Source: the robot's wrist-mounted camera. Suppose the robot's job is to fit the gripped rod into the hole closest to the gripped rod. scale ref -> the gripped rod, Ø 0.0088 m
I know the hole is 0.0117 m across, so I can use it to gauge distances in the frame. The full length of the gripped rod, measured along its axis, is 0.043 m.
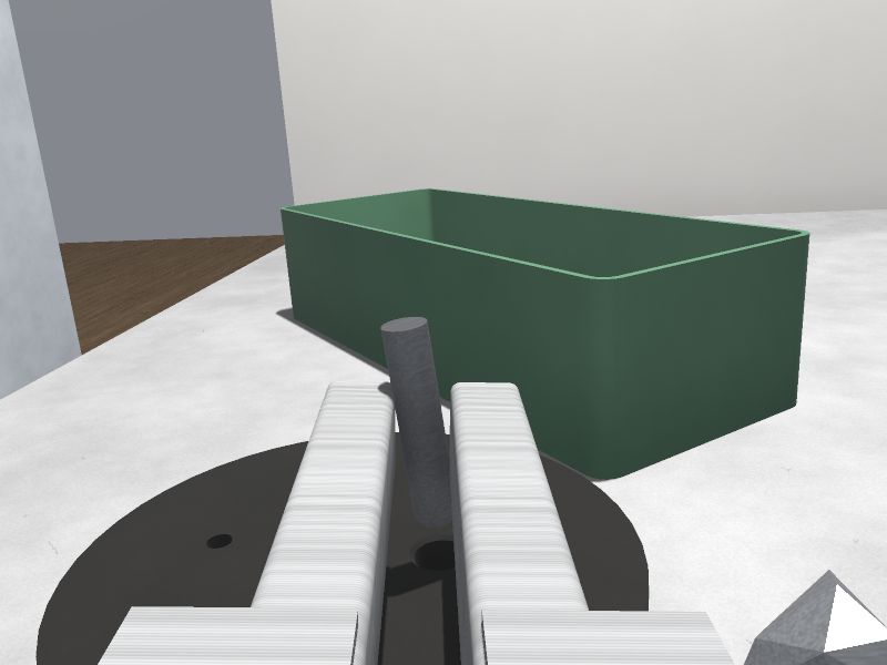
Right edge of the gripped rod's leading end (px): (447, 522)
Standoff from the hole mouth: 9.6 mm
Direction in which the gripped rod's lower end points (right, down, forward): [0.15, 0.95, 0.29]
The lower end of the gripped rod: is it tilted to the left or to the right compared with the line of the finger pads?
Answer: Right
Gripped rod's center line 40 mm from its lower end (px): (406, 338)
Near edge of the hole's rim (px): (442, 567)
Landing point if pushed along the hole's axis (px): (440, 564)
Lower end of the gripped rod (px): (438, 524)
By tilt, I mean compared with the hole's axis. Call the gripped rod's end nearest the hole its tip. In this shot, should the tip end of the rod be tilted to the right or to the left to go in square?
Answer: It should be tilted to the left.
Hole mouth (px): (440, 551)
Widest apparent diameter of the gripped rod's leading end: 20 px
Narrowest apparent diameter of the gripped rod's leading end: 10 px
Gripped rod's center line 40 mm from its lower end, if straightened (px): (424, 336)
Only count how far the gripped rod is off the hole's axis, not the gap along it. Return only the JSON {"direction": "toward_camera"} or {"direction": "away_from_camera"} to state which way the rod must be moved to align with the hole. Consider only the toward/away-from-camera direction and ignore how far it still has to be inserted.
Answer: {"direction": "away_from_camera"}
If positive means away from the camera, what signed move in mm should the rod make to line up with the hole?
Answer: +4.8 mm
